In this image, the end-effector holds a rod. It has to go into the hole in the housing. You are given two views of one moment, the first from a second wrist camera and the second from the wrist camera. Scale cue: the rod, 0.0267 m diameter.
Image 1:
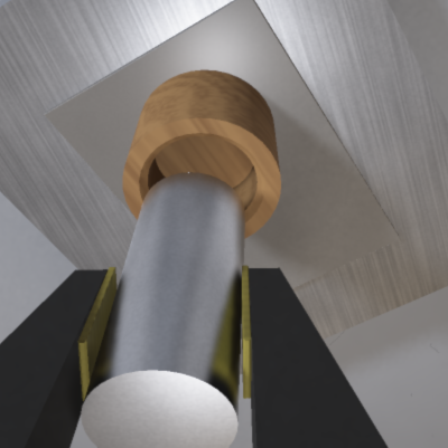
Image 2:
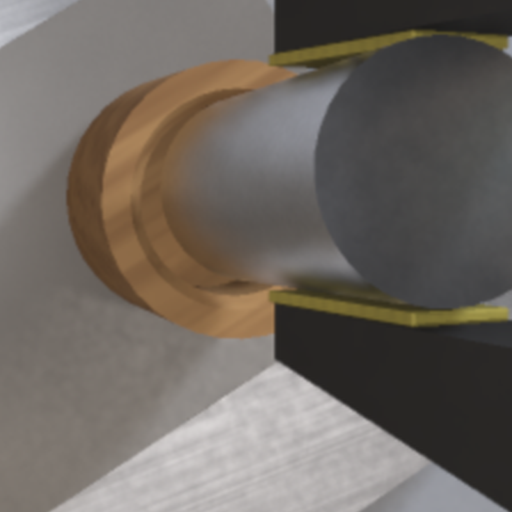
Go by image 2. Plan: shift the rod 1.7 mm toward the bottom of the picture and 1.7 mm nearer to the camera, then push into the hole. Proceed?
No. That move goes the wrong way. Tilt the rod's back end 2° toward the bottom of the picture, pivoting on its tip. Move the rod 1.7 mm toward the bottom of the picture and 1.7 mm further from the camera. Then push it straight in.
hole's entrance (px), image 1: (202, 187)
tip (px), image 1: (193, 215)
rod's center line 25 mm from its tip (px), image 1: (182, 285)
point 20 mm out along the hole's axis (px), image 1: (198, 235)
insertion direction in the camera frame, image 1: [-0.03, -0.48, 0.88]
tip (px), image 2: (250, 188)
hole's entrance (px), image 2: (238, 199)
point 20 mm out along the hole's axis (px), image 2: (285, 201)
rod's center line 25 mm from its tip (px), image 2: (316, 182)
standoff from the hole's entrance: 10.2 mm
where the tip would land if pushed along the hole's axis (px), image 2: (228, 187)
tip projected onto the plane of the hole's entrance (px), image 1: (196, 192)
